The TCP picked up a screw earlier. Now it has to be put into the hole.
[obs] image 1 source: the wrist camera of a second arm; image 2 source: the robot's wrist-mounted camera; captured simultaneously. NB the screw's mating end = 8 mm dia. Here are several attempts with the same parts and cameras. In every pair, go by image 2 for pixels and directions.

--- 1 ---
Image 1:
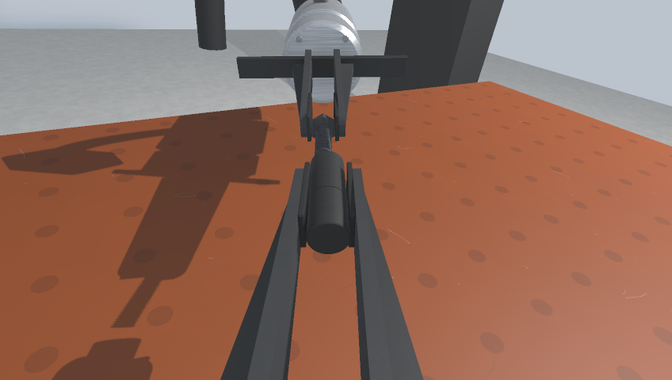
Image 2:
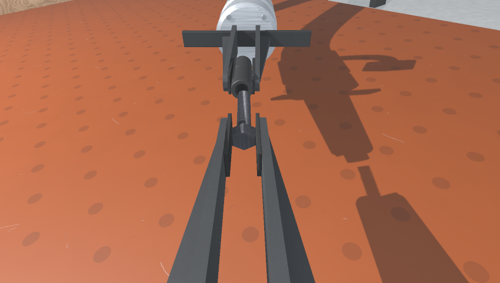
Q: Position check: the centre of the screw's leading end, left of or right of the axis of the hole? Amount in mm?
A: right, 1.5 mm

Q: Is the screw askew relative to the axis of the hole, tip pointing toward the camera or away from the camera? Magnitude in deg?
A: toward, 7 deg

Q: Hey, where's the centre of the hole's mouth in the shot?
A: (241, 90)

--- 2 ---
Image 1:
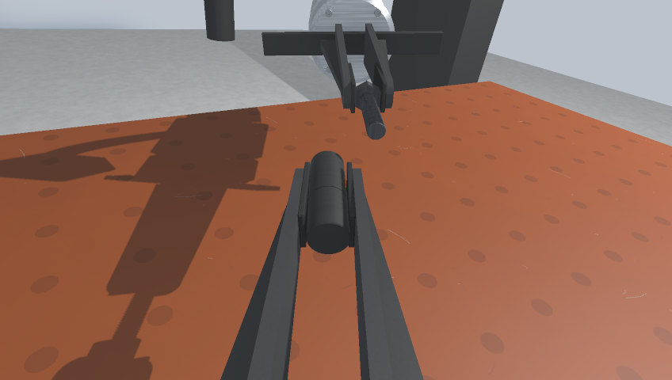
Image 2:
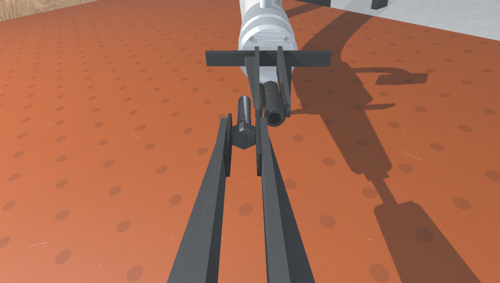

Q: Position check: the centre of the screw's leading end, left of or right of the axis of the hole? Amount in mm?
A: left, 18.8 mm

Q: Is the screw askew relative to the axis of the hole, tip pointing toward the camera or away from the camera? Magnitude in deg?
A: 0 deg

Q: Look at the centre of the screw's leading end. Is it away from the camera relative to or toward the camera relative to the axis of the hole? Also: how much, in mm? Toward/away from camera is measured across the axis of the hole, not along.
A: toward, 16.2 mm

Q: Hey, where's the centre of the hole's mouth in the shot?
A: (274, 118)

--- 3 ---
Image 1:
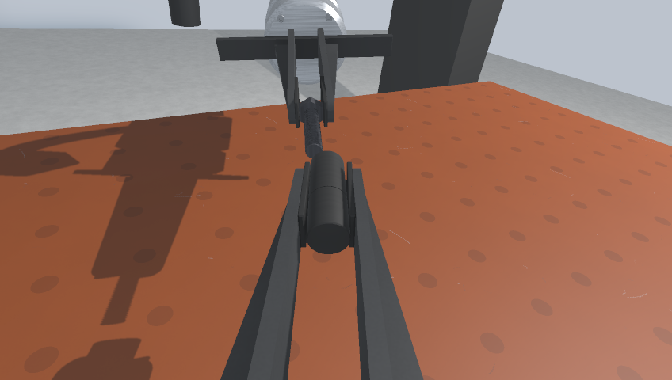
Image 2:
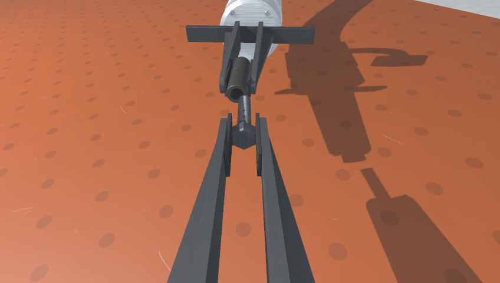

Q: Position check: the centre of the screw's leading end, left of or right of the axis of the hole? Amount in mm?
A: right, 5.4 mm

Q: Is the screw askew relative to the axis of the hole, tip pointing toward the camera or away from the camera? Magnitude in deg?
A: away, 4 deg

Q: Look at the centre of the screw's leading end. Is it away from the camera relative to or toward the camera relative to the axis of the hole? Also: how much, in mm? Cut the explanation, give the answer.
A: toward, 2.1 mm

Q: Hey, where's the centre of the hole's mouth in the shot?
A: (236, 94)

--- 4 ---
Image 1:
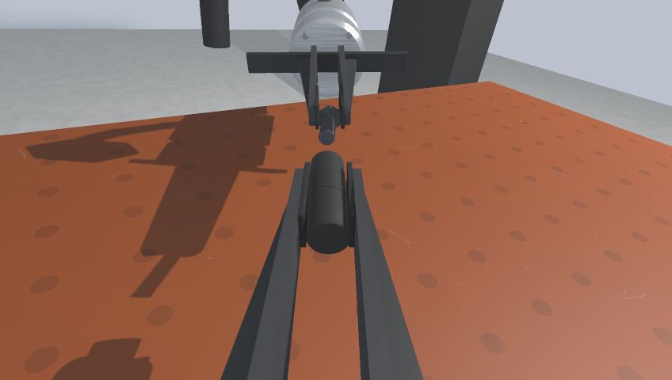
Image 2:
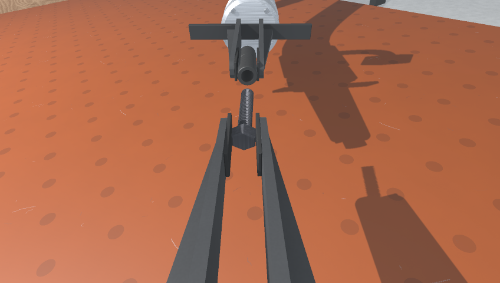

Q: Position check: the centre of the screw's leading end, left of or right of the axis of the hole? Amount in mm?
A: 0.0 mm

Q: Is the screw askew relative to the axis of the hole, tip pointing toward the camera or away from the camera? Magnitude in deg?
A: toward, 10 deg

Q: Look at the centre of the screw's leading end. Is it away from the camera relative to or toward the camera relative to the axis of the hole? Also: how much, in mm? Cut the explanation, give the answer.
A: away, 0.3 mm

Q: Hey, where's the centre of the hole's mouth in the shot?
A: (247, 76)

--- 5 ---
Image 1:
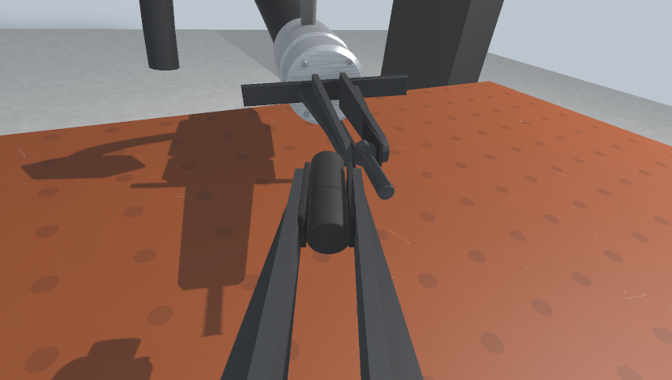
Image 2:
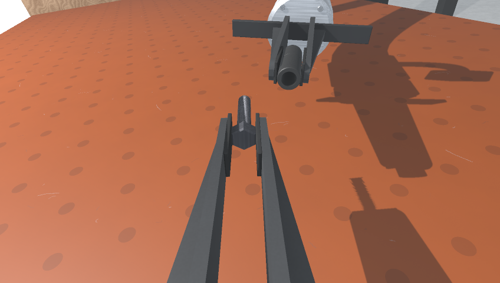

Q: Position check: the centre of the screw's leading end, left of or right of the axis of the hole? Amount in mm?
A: left, 22.5 mm

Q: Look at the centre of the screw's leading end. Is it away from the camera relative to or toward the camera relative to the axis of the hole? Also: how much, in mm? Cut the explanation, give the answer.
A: away, 21.7 mm

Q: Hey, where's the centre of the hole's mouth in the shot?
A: (288, 79)
